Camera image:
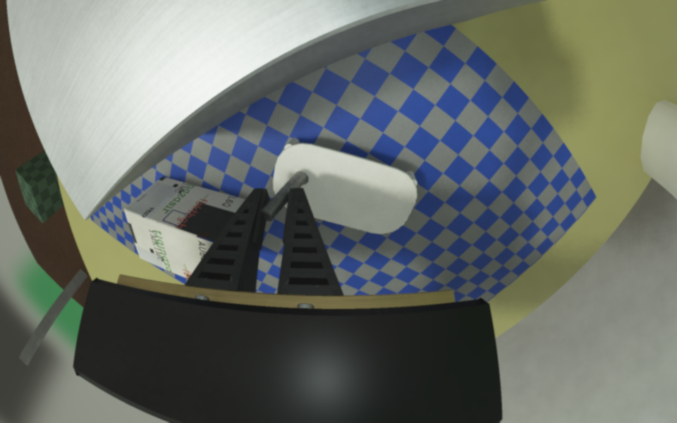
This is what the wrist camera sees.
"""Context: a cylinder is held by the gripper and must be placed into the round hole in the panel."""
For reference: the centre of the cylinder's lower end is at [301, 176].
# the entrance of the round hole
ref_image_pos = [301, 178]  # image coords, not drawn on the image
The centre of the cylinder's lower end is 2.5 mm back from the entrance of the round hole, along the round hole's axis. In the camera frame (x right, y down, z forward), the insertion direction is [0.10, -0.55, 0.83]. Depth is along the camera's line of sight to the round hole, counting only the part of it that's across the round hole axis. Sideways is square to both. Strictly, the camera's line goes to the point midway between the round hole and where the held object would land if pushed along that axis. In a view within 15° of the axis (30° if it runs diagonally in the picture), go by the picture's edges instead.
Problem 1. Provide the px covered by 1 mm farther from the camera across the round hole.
1.7
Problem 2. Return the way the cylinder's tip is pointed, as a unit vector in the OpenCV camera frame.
[0.40, -0.64, 0.66]
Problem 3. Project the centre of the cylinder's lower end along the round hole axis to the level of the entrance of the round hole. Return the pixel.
[302, 174]
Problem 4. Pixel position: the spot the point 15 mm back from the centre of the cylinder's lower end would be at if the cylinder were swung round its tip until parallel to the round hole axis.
[293, 191]
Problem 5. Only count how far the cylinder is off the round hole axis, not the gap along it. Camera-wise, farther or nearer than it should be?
Nearer
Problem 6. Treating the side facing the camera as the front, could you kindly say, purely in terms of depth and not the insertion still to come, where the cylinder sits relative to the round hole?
In front of it
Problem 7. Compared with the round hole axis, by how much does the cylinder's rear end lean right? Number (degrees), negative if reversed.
-11
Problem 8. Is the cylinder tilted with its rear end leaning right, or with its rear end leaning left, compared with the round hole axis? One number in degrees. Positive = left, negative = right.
11
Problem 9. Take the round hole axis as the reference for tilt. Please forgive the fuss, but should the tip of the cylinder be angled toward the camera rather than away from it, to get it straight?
No
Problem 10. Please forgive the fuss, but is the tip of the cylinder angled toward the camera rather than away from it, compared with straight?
Yes
